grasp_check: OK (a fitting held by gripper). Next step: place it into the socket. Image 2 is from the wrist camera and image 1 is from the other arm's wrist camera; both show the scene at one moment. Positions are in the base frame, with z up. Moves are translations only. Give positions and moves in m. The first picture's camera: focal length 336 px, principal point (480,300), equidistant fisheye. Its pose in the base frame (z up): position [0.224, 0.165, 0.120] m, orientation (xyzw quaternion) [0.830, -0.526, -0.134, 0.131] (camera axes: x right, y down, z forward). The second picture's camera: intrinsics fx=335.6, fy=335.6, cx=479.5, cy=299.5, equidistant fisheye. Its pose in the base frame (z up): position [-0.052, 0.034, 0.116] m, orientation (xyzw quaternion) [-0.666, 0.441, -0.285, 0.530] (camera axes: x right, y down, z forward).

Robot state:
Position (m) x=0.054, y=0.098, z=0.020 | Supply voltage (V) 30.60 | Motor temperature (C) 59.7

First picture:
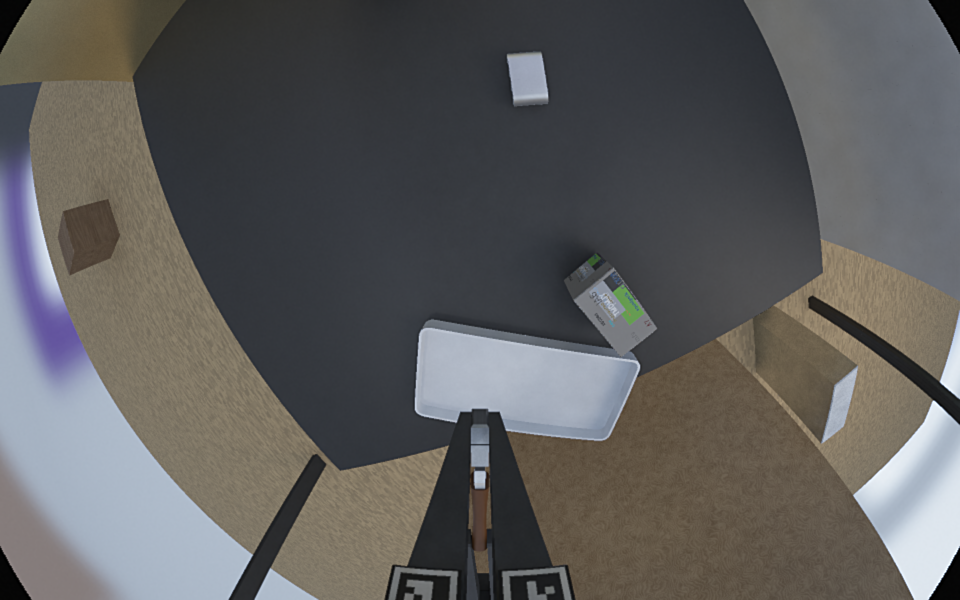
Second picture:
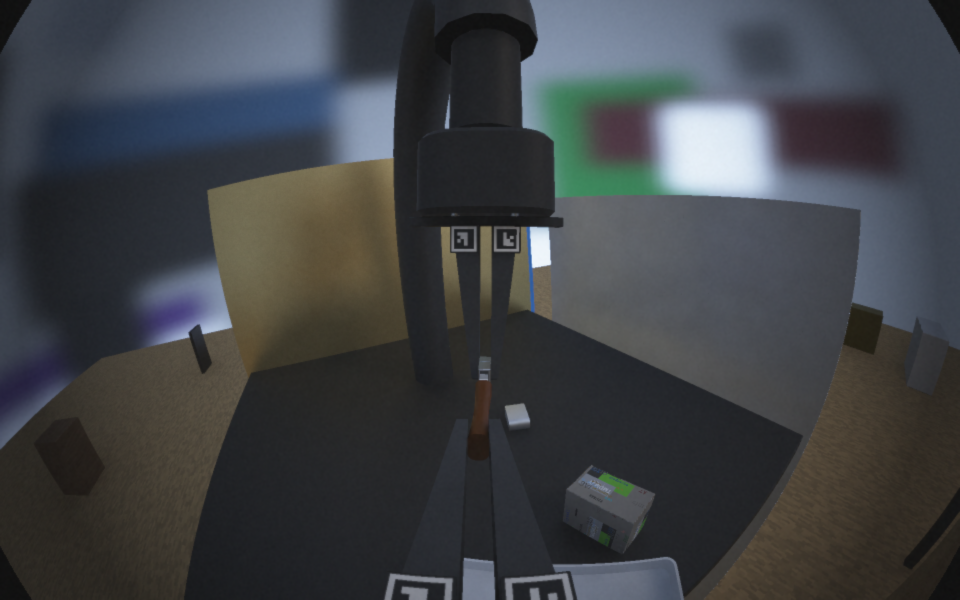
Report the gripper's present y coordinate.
0.098 m
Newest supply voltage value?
30.60 V
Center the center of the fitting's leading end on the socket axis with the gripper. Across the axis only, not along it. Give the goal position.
x=0.054, y=0.098, z=0.020
